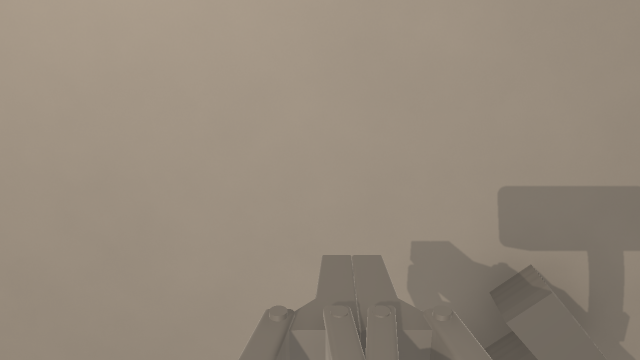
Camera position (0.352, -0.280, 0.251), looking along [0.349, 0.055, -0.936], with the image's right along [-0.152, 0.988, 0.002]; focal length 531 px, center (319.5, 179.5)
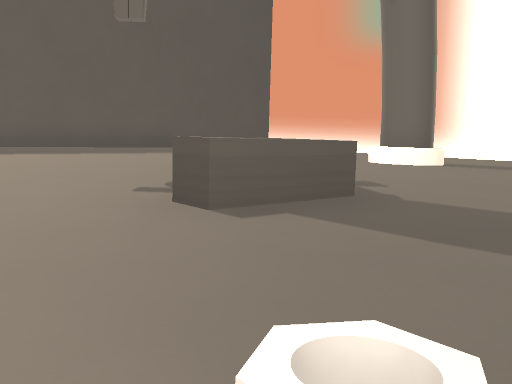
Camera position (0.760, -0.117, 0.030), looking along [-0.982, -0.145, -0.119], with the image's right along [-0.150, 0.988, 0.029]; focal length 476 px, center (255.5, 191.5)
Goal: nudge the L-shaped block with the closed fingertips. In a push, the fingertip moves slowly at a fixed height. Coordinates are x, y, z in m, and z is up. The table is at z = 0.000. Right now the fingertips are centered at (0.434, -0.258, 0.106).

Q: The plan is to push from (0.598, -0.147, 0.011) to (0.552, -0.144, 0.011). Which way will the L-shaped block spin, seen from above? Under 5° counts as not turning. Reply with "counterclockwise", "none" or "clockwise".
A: clockwise
